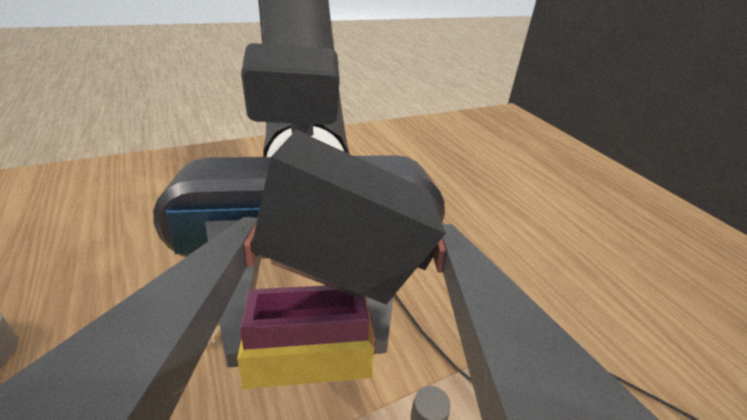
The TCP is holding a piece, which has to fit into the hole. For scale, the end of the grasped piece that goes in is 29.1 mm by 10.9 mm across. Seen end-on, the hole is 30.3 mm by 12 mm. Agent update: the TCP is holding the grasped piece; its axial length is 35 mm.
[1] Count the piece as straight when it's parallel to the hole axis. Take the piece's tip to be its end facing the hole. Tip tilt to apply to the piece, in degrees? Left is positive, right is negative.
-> -24°
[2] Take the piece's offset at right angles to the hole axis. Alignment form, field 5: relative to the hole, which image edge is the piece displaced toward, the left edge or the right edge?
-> Right edge
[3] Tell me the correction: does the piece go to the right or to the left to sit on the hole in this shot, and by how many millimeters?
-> To the left, 3.6 millimeters
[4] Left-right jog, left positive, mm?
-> 3.6 mm
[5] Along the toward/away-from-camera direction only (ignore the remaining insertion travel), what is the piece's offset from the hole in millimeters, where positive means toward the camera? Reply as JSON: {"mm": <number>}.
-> {"mm": -6.7}
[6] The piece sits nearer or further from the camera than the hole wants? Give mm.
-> Further, 6.7 mm.
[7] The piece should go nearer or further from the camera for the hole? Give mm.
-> Nearer, 6.7 mm.
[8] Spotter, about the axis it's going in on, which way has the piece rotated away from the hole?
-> Clockwise
